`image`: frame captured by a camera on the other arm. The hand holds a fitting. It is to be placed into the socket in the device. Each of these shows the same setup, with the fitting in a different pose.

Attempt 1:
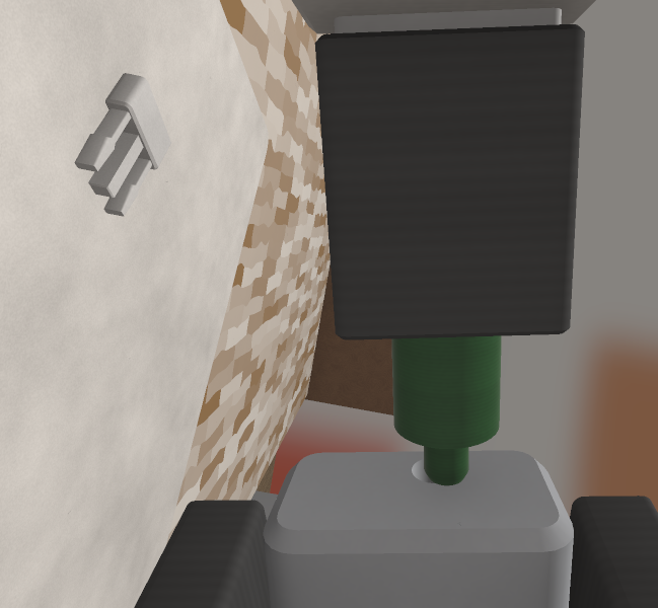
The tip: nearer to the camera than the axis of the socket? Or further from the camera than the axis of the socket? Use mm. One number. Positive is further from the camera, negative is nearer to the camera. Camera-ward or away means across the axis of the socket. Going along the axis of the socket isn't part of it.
-1.8
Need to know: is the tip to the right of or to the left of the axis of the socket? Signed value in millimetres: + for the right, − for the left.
1.7
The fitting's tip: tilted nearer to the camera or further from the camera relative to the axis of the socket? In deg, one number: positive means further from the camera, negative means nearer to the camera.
0

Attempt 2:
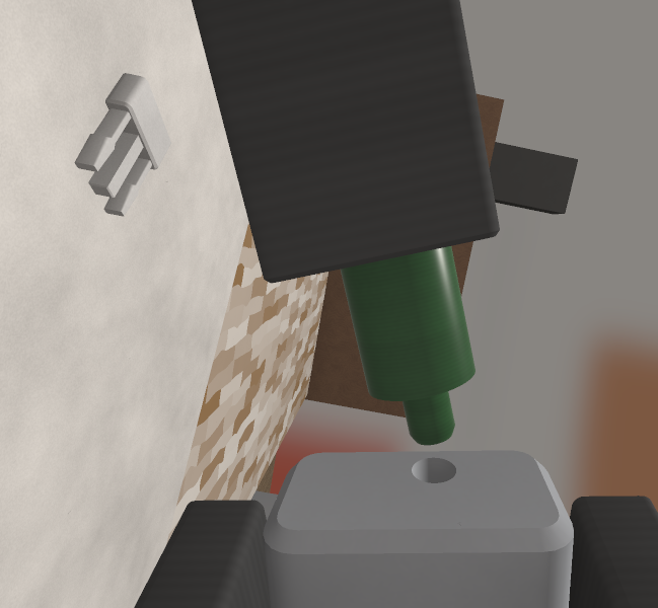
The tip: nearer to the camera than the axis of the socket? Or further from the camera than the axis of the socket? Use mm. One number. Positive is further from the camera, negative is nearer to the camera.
-3.4
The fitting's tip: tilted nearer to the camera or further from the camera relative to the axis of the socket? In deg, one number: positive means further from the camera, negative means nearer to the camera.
-4

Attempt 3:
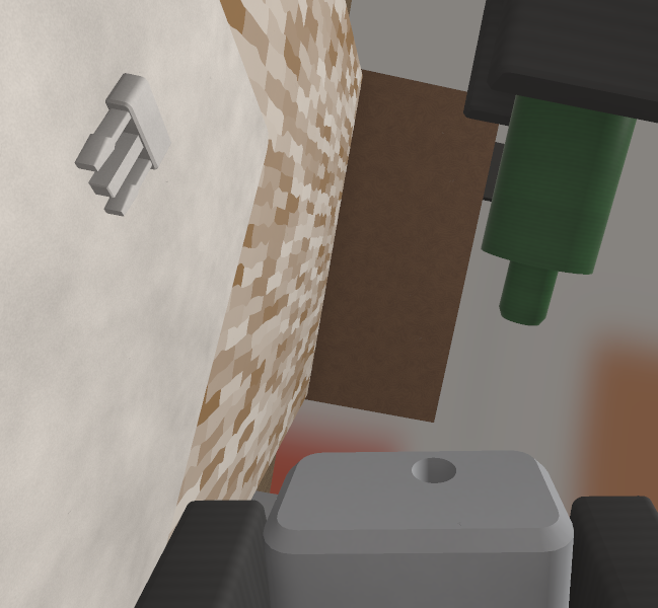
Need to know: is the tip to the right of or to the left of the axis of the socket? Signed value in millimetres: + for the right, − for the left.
11.6
